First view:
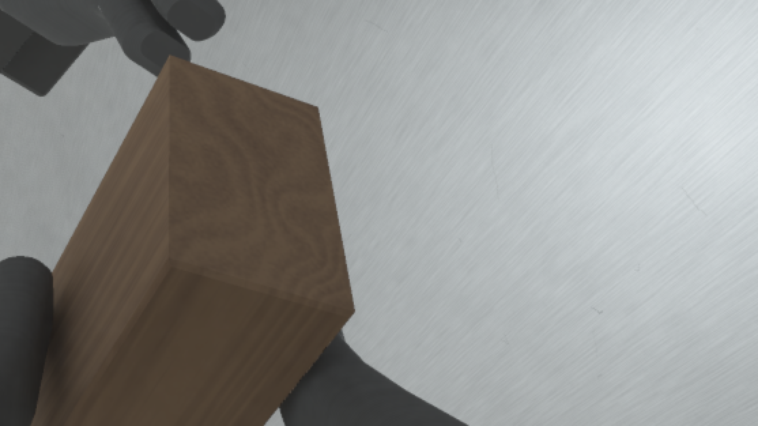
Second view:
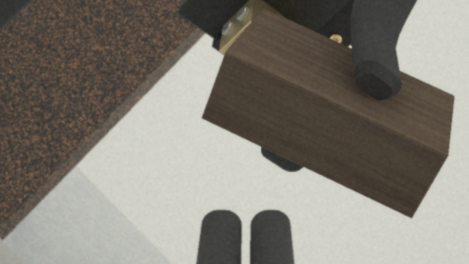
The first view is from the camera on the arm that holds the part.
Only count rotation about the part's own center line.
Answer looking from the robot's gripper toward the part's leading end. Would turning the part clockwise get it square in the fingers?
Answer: no

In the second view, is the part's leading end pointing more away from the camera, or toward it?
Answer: toward

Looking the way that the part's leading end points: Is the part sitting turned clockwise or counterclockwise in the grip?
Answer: clockwise

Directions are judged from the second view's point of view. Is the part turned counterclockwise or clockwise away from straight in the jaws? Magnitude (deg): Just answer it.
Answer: 23 degrees counterclockwise

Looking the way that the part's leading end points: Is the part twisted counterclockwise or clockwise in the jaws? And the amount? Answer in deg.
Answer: 23 degrees clockwise

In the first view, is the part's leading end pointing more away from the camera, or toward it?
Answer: away
